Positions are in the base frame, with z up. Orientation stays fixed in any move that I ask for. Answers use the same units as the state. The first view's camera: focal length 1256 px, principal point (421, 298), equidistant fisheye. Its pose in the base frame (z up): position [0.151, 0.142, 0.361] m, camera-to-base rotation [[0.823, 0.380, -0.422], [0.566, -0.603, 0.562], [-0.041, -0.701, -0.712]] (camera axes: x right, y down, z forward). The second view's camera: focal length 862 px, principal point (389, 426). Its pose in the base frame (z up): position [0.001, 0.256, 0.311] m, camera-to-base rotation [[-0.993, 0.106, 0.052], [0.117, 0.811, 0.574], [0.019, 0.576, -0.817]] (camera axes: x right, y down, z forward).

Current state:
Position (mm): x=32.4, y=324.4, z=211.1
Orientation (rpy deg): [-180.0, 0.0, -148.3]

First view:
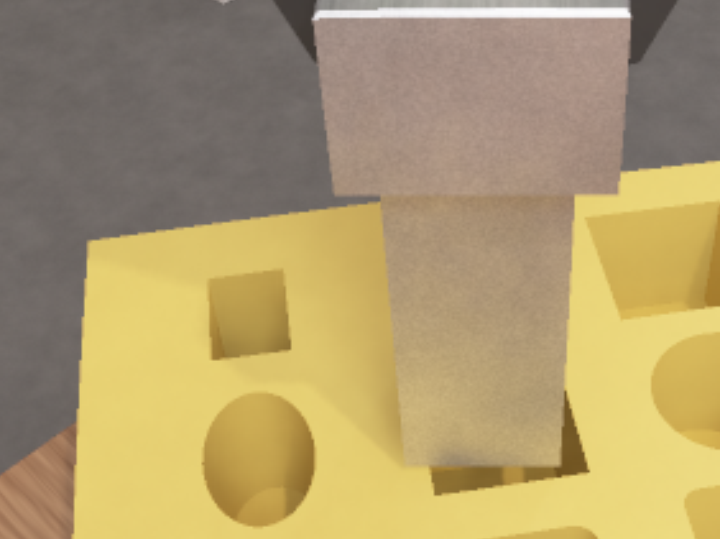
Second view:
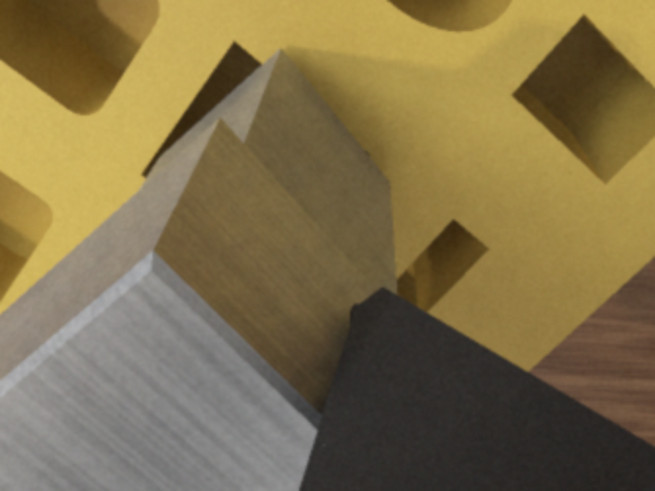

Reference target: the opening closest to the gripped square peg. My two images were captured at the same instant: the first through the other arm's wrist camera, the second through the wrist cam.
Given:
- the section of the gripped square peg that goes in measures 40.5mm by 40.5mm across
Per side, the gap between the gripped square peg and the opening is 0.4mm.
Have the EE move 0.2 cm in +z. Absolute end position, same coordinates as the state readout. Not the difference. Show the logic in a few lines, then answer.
Now at x=32.4, y=324.4, z=211.1
Move by x=0.0, y=0.0, z=2.0
x: 32.4 + 0.0 = 32.4
y: 324.4 + 0.0 = 324.4
z: 211.1 + 2.0 = 213.1
=> x=32.4, y=324.4, z=213.1
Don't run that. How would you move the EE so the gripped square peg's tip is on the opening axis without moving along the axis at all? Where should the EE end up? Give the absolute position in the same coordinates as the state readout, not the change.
x=37.8, y=323.4, z=211.1
